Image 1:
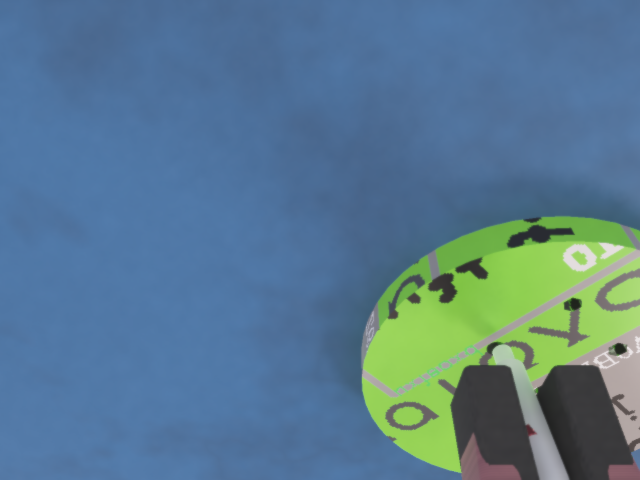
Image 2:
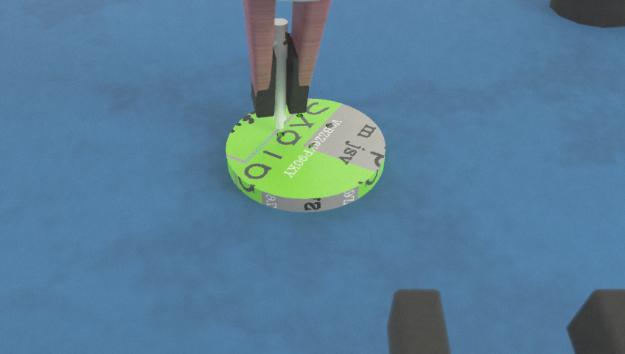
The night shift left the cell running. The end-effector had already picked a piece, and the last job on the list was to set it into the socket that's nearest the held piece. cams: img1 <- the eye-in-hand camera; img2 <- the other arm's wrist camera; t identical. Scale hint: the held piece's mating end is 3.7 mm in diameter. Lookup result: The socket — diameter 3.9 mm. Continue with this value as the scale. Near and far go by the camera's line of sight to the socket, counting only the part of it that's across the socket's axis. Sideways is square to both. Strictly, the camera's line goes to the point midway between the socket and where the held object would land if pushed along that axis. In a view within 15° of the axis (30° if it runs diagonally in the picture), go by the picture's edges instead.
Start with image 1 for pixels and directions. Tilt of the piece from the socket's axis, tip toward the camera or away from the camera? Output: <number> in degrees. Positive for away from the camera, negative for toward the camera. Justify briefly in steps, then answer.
If it were straight, the piece would be seen about 48° from end-on
It's seen about 48° from end-on
Its back end leans 48 - 48 = 0°
=> 0
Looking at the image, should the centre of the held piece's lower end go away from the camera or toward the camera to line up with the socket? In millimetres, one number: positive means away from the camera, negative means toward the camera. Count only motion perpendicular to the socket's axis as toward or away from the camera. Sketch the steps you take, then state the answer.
Image 1: tip at [501, 350], socket at [496, 348]
Image 2: tip at [279, 127], socket at [280, 134]
Let g be the gap along the axis, d the offset away from image 1's camera, and s the offset to the right in image 1
s ≈ 0.9 mm
In image 1 it looks 0.7 mm out along the axis: 0.74 g + 0.67 d = 0.7
In image 2 it looks 3.4 mm out along the axis: 0.79 g - 0.52 d + 0.31 s = 3.4
Solving: g = 2.7 mm, d = -1.9 mm
=> 1.9
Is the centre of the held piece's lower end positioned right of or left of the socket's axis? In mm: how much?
right, 0.9 mm
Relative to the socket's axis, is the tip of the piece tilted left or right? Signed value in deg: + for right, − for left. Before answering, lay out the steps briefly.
Tip at [501, 350]
20 mm back along its center line: [532, 435]
If it were straight, that would be at [526, 437]
The difference has a component of 6.6 px right
At about 6.12 px/mm, that's 6.6 / 6.12 = 1.1 mm
Its back end leans asin(1.1 / 20) = 3° that way, so its tip points left
=> -3
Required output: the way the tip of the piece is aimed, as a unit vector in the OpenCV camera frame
[0.00, -0.57, 0.82]
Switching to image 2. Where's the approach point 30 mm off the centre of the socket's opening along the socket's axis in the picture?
[277, 79]
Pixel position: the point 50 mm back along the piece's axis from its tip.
[279, 27]
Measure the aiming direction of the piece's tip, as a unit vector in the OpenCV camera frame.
[-0.03, 0.77, 0.64]
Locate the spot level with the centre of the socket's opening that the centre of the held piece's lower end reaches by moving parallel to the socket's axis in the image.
[280, 131]
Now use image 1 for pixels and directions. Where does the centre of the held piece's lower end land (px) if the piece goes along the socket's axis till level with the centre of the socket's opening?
[498, 341]
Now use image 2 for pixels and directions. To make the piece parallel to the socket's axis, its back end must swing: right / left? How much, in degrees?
left, 2°
